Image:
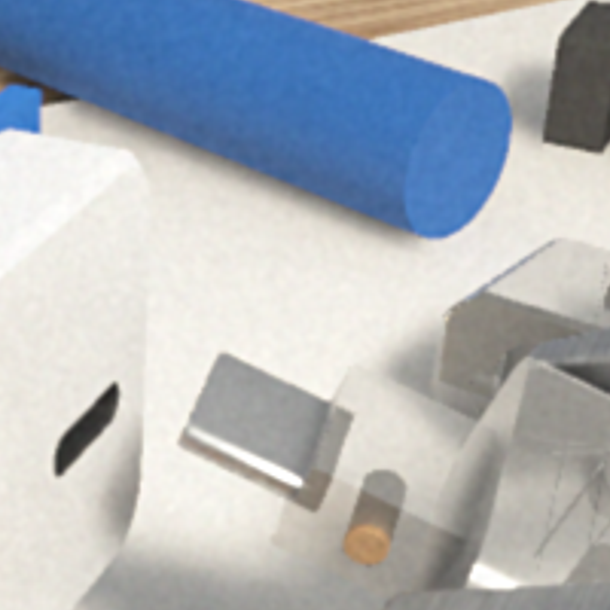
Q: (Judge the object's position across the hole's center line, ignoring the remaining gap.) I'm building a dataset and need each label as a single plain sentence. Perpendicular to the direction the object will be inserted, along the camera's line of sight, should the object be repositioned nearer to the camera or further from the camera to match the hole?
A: It should be repositioned further from the camera.

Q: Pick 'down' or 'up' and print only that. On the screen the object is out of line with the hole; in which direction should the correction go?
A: down

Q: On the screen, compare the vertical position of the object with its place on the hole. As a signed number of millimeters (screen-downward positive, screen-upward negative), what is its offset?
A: -6.6 mm

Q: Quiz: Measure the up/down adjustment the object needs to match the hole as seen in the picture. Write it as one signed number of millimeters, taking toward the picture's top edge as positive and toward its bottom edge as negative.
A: -6.6 mm

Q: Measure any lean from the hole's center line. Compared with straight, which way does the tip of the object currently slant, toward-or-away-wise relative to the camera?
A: Toward the camera

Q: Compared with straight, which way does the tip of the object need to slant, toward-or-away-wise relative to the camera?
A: Away from the camera

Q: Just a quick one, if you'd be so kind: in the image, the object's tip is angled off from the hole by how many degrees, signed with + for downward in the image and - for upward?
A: -12°

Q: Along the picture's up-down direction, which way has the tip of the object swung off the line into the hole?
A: Upward

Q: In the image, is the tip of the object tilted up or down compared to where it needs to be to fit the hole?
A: up
